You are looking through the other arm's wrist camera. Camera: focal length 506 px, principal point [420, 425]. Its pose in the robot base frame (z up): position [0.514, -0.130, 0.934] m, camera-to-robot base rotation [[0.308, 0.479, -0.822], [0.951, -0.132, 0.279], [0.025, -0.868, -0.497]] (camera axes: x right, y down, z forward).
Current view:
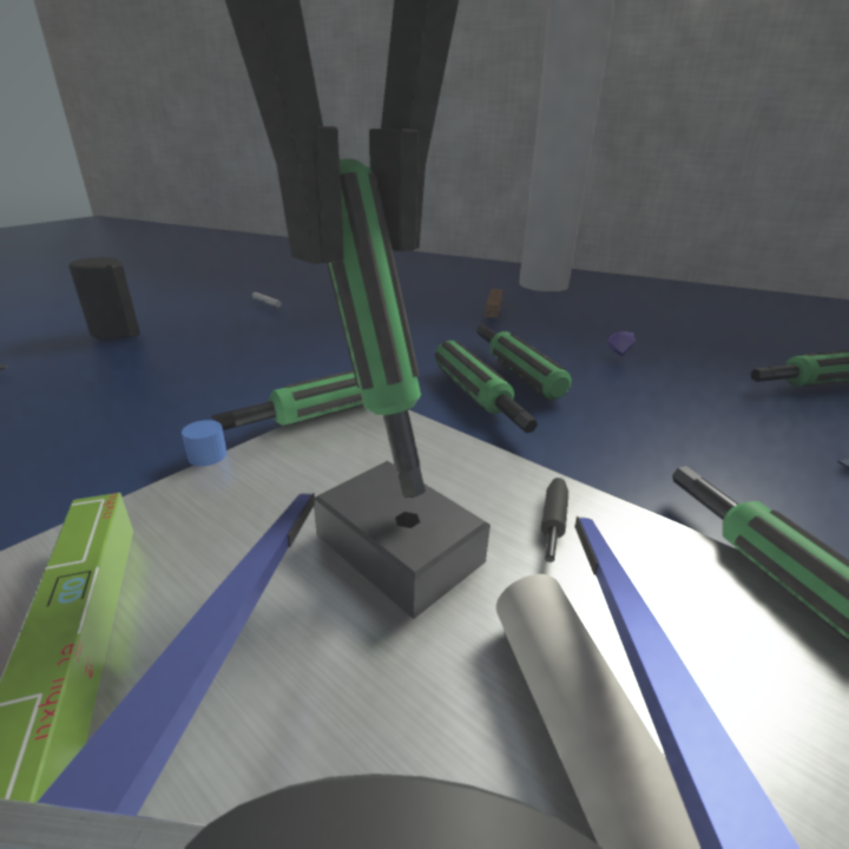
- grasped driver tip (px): [414, 493]
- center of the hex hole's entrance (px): [407, 519]
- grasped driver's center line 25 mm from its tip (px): [398, 427]
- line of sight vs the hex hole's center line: 50°
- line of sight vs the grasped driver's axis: 70°
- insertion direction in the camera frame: [-0.03, 0.87, 0.50]
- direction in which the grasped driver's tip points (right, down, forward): [0.21, 0.95, 0.22]
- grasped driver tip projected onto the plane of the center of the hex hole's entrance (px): [413, 515]
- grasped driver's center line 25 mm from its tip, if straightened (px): [415, 433]

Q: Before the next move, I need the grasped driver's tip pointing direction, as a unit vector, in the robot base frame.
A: [0.34, 0.14, -0.93]

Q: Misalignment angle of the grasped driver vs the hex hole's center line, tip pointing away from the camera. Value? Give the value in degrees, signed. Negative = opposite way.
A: -17

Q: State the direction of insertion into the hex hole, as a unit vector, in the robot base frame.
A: [0.00, 0.00, -1.00]

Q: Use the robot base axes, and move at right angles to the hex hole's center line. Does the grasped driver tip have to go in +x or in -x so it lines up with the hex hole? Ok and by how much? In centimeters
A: 0.2 cm +x

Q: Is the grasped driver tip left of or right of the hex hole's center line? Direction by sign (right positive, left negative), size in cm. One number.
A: +0.2

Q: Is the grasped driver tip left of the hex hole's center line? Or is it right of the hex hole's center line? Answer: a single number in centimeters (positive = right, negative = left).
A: +0.2

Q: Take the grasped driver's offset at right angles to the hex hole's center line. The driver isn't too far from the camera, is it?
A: Yes, it is.
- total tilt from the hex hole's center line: 22°
